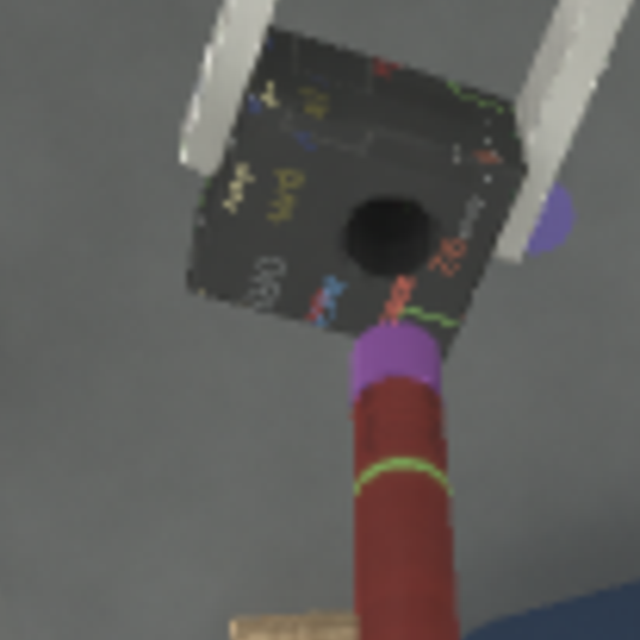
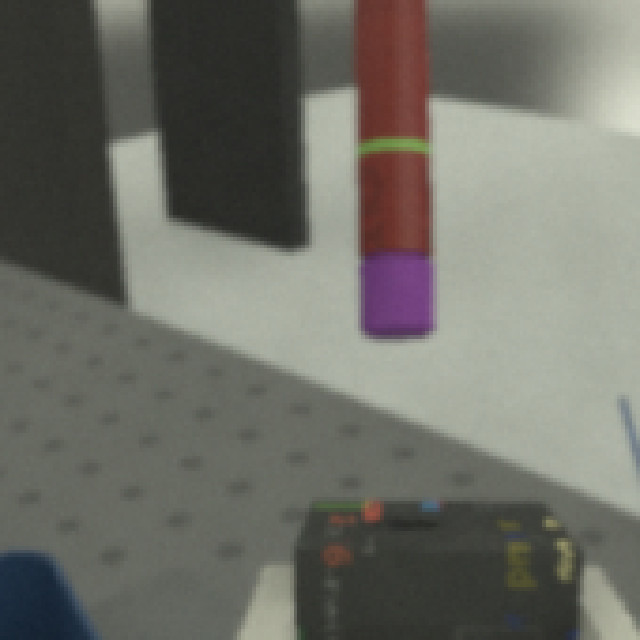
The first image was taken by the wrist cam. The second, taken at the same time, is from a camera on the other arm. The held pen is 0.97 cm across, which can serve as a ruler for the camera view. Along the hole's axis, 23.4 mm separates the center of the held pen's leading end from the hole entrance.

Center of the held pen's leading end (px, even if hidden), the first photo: (395, 351)
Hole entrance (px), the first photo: (390, 241)
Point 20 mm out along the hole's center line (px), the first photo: (395, 323)
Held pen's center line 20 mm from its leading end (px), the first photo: (400, 470)
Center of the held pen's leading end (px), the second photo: (398, 337)
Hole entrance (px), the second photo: (399, 519)
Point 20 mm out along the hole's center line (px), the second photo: (400, 364)
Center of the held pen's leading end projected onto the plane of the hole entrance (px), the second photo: (396, 517)
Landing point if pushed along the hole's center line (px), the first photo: (389, 253)
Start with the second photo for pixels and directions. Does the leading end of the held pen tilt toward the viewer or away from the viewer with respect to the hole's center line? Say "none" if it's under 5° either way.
Toward
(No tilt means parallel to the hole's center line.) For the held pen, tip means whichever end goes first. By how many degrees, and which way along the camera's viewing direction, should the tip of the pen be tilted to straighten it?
6° away from the camera
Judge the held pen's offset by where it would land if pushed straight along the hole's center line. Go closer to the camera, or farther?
Closer.
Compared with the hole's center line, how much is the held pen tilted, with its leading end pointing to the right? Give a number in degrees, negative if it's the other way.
2
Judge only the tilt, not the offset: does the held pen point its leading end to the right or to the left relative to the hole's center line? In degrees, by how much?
2° right
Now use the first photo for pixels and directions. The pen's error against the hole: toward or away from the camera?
Away
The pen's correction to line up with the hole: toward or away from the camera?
Toward
